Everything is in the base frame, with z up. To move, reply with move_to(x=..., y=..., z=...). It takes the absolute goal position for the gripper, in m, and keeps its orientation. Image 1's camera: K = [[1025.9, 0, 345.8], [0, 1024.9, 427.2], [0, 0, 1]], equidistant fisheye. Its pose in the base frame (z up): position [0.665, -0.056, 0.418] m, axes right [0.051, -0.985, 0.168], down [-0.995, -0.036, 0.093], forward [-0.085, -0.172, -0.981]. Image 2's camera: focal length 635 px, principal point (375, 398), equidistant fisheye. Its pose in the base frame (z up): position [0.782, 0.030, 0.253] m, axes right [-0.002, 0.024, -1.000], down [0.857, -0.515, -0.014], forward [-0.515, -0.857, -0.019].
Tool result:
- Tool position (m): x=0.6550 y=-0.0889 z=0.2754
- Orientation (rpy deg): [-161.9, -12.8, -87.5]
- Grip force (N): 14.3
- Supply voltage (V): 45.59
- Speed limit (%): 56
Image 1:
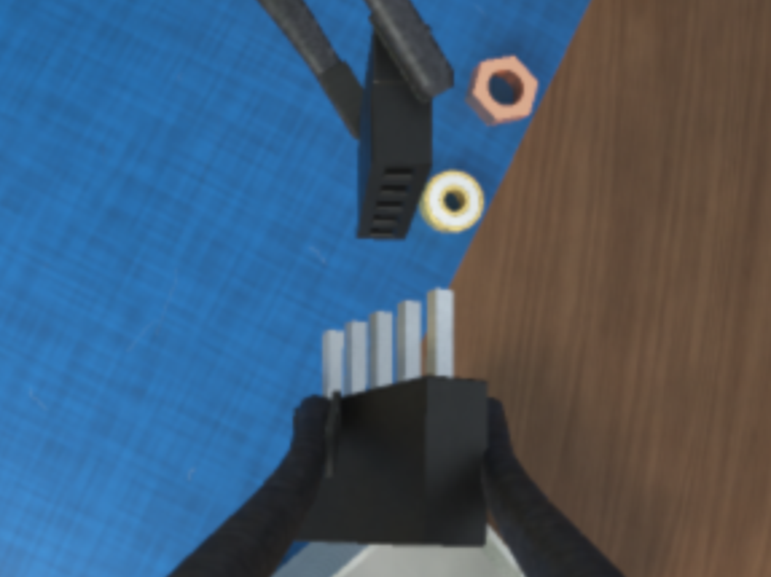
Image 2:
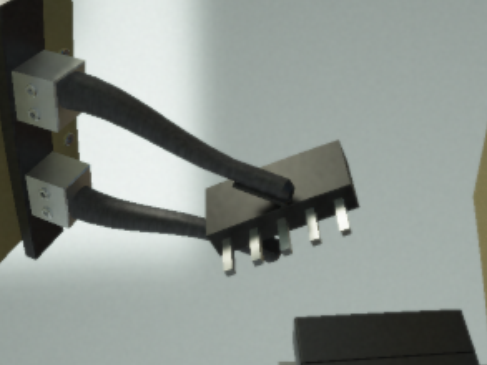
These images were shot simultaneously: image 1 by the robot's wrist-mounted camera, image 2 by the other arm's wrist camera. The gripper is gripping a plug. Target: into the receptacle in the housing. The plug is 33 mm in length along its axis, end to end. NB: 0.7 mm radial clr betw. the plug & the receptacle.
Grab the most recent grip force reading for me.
14.3 N
